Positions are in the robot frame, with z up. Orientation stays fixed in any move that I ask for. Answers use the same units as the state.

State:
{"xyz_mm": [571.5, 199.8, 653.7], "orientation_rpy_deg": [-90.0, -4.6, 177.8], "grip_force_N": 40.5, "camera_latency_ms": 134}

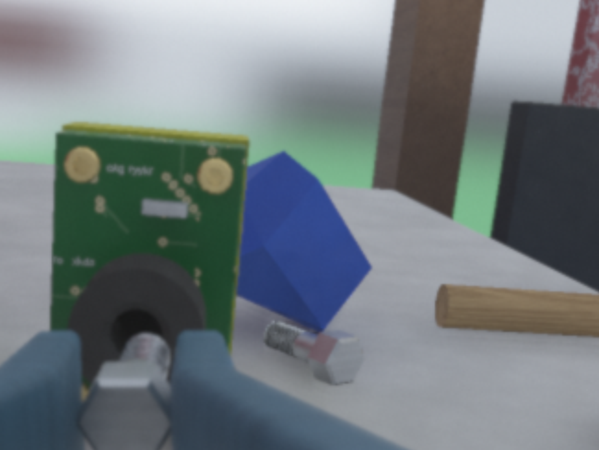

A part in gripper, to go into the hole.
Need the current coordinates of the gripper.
[571.5, 199.8, 653.7]
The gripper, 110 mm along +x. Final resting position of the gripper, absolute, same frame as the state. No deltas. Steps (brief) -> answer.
Now at [571.5, 199.8, 653.7]
Move by [110.0, 0.0, 0.0]
x: 571.5 + 110.0 = 681.5
y: 199.8 + 0.0 = 199.8
z: 653.7 + 0.0 = 653.7
Answer: [681.5, 199.8, 653.7]
